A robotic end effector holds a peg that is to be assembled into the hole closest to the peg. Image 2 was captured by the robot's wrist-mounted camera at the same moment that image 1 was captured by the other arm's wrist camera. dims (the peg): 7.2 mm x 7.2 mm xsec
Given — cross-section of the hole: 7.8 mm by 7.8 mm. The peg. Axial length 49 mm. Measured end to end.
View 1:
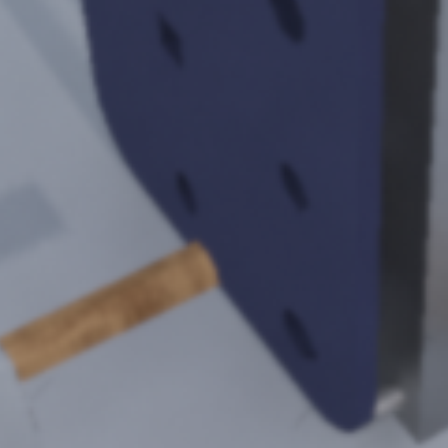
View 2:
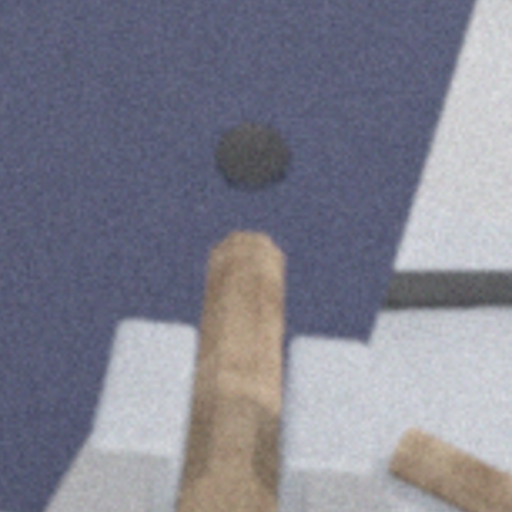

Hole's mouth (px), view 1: (292, 188)
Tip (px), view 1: (205, 264)
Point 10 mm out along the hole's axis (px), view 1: (236, 216)
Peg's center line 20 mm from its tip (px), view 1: (89, 321)
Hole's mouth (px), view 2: (251, 159)
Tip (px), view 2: (246, 267)
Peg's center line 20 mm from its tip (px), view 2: (239, 352)
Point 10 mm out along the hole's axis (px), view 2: (249, 190)
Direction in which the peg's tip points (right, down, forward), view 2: [0.04, -0.30, 0.95]
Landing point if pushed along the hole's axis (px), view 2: (250, 209)
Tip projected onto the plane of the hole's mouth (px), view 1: (297, 219)

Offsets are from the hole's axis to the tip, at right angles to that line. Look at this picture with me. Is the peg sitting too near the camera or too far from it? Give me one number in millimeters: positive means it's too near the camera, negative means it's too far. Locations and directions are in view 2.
-5.7 mm

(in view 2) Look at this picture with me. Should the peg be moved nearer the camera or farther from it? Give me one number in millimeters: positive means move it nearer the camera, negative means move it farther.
+5.7 mm

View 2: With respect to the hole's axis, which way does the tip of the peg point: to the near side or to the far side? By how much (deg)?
0°

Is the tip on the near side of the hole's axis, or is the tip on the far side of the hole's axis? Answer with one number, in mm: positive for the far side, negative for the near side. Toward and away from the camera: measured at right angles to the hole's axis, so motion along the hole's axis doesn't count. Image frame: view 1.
+3.6

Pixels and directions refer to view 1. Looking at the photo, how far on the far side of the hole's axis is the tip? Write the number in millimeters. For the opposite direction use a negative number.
+3.6
